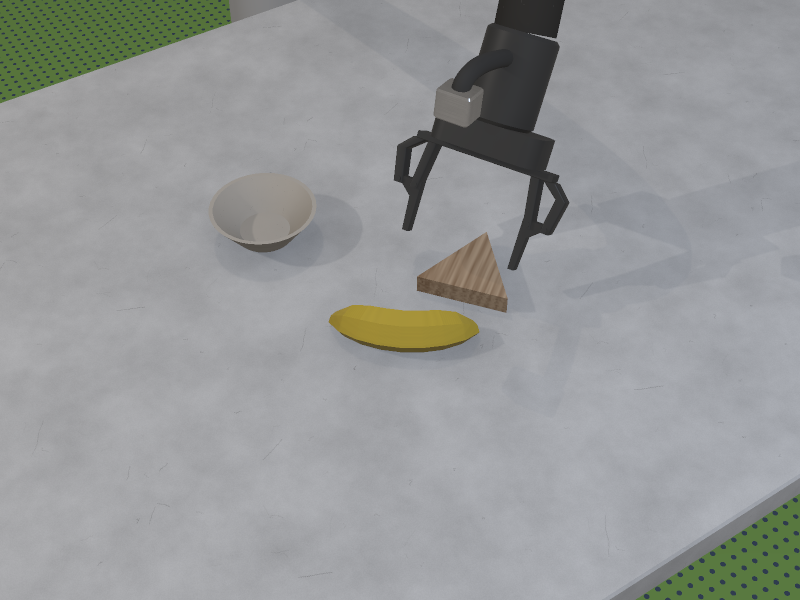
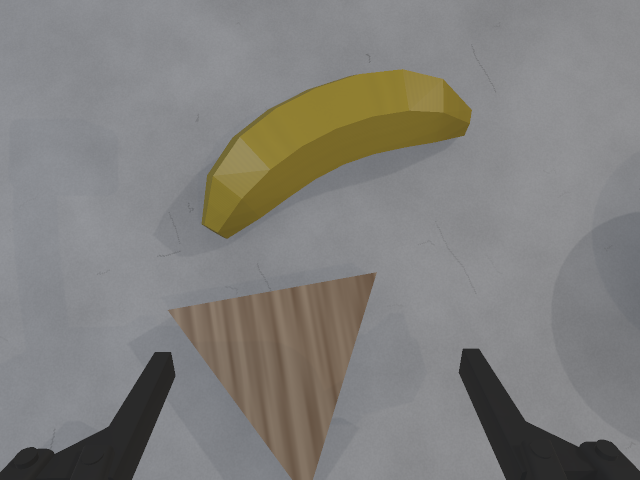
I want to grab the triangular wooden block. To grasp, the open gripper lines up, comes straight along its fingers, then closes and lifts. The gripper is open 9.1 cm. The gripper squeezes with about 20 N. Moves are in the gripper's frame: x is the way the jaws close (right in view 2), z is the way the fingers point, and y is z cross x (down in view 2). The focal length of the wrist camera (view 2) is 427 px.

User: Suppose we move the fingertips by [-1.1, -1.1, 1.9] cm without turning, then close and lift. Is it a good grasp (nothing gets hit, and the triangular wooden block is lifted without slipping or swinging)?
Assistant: No.

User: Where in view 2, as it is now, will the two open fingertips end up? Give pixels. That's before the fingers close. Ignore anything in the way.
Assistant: [153, 302] and [417, 299]

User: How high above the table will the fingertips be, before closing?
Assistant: 2.4 cm

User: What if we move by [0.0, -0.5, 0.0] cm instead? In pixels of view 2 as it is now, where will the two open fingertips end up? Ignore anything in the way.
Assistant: [171, 350] and [462, 347]

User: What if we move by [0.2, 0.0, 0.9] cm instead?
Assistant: [188, 345] and [458, 342]

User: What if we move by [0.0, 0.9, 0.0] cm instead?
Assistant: [177, 387] and [456, 383]
